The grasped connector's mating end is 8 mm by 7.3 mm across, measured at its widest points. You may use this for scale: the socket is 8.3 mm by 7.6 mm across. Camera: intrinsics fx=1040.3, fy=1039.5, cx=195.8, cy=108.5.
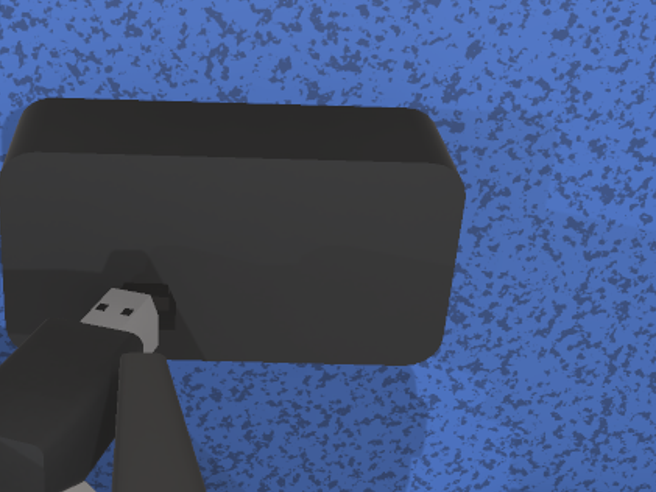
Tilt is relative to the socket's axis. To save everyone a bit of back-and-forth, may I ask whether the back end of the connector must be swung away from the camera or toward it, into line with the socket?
Away
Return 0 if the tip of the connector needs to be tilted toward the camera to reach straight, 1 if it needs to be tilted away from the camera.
0
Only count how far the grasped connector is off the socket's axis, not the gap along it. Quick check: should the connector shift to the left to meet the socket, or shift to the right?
It should shift to the right.
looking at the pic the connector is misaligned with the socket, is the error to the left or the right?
to the left
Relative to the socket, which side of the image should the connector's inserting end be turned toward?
Left
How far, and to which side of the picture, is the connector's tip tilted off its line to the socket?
20° to the right
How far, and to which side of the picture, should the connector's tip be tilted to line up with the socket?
20° to the left
